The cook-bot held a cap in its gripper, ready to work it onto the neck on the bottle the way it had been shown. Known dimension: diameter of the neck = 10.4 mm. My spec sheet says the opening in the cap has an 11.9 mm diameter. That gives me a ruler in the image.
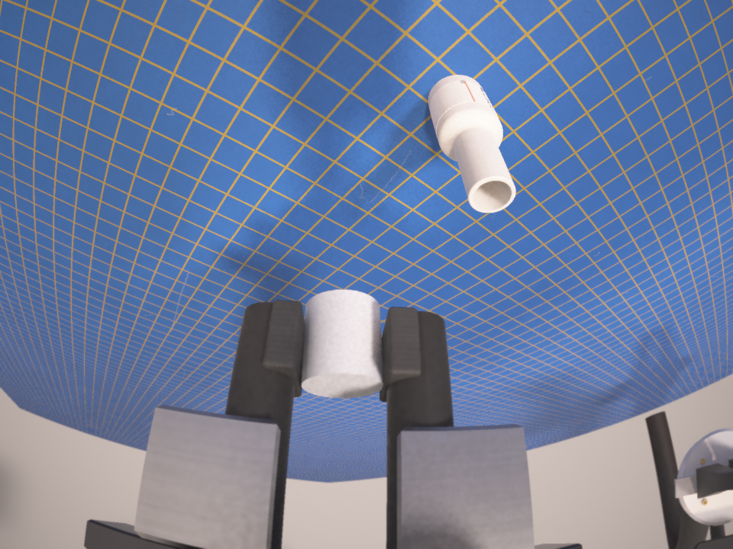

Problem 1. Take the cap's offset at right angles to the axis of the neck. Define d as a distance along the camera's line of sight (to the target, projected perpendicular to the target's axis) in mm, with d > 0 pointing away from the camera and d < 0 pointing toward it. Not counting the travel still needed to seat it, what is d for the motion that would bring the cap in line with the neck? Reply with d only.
-17.4
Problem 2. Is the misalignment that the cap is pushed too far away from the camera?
Yes
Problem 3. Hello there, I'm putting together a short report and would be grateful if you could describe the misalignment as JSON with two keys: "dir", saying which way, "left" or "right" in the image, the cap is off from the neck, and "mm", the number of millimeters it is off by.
{"dir": "left", "mm": 35.0}
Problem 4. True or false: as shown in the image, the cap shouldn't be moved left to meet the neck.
True
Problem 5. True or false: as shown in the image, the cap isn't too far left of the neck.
False
